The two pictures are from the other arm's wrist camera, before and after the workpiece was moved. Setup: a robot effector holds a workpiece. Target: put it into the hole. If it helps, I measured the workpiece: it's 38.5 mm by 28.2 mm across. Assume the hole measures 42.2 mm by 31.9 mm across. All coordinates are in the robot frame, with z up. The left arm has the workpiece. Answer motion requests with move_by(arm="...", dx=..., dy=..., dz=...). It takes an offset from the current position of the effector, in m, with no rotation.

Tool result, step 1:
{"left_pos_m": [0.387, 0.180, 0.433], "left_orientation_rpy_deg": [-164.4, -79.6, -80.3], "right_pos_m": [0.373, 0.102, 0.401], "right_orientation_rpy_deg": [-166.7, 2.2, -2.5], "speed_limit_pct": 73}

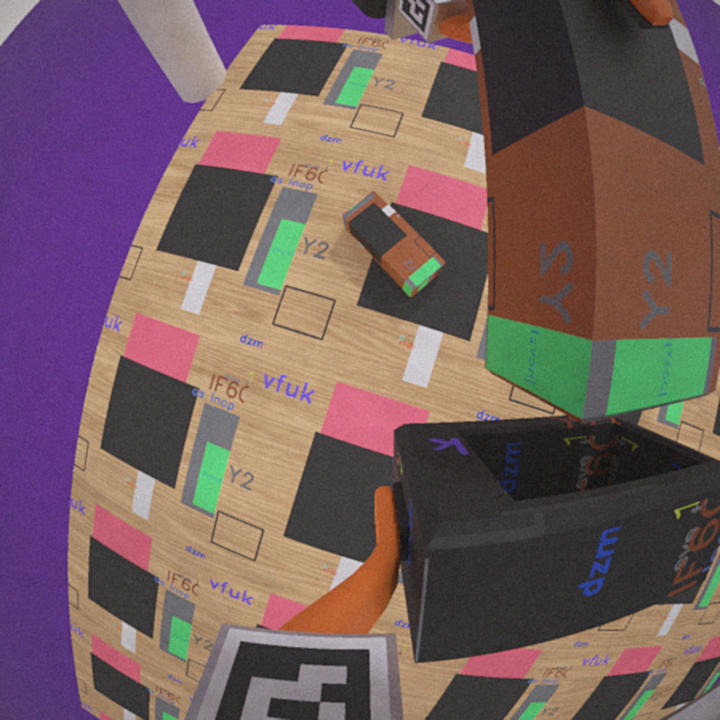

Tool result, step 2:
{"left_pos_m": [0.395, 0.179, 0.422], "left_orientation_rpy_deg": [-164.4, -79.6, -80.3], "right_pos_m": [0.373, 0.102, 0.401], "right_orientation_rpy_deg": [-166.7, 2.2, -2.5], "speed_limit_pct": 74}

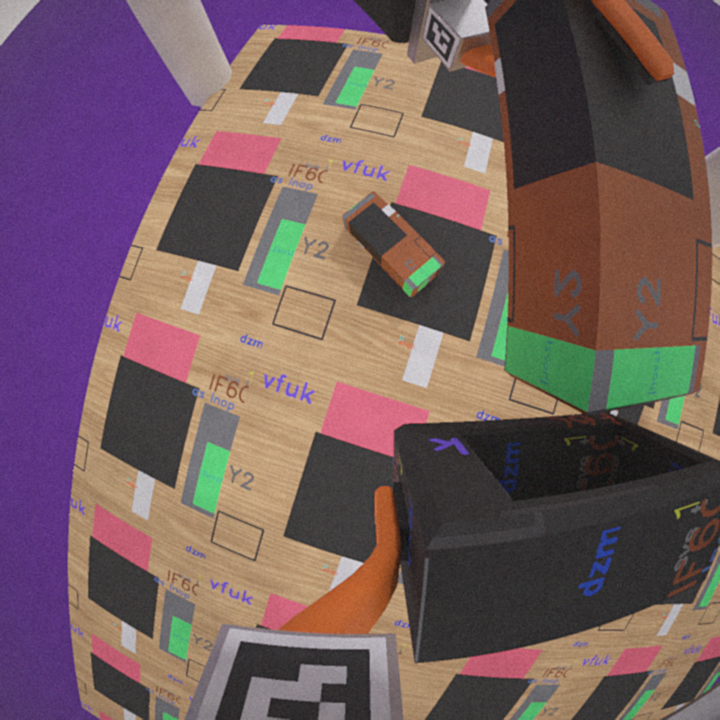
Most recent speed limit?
74%
